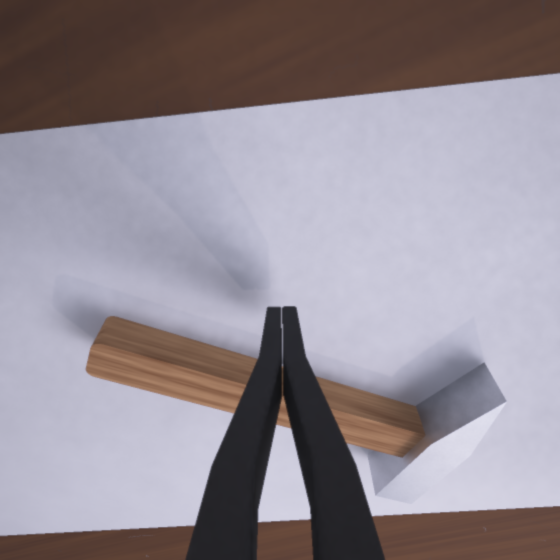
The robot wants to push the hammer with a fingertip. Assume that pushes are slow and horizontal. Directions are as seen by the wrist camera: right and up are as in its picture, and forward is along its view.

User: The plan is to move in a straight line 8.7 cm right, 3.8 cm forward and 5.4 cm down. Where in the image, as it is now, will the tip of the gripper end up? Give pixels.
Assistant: [471, 434]

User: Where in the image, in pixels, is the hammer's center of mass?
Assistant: [410, 440]

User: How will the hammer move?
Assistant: It slides, and turns clockwise by about 35° (seen from above).

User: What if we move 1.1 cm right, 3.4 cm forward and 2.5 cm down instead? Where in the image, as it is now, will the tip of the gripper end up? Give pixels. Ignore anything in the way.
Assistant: [305, 375]

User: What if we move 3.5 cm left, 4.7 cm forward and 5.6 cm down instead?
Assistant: [208, 432]

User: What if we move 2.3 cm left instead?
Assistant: [218, 328]

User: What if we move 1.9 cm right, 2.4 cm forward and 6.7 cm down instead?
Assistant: [325, 478]
